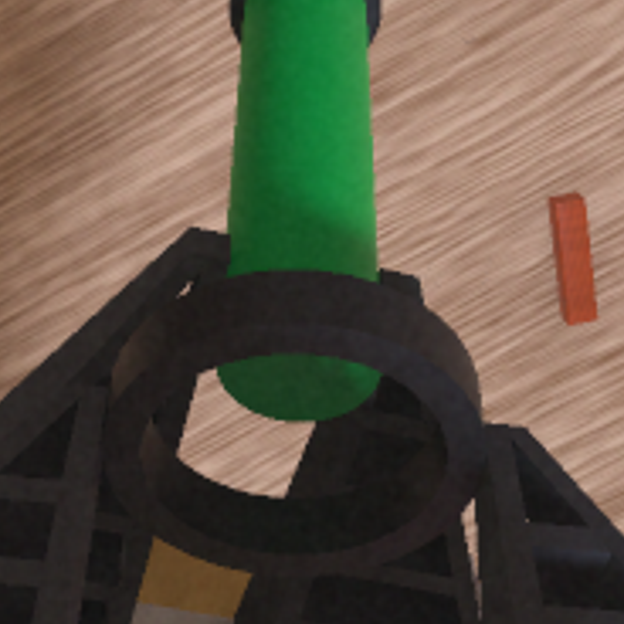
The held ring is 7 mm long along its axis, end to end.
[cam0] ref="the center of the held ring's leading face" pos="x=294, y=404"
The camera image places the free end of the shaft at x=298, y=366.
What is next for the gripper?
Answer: It's lined up and straight, so guide it straight on.
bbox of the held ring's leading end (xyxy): [110, 267, 479, 519]
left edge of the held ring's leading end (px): x=110, y=401
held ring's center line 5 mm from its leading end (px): x=294, y=448
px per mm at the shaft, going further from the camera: 8.1
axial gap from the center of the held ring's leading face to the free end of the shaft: 1.6 mm
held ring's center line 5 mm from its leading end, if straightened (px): x=293, y=448
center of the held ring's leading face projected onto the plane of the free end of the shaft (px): x=294, y=391
